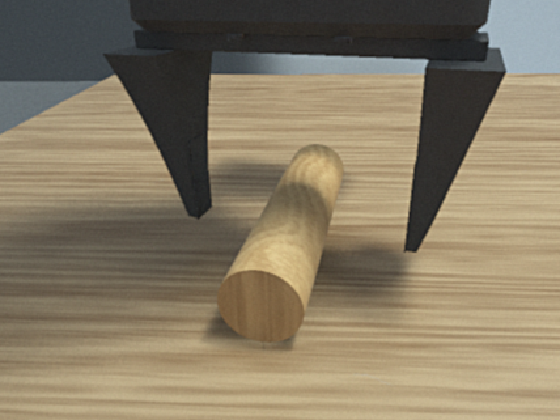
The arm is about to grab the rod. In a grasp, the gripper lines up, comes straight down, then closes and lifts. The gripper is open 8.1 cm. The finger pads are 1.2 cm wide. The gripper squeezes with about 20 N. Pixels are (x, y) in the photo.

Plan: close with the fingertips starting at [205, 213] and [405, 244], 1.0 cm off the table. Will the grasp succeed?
Yes.
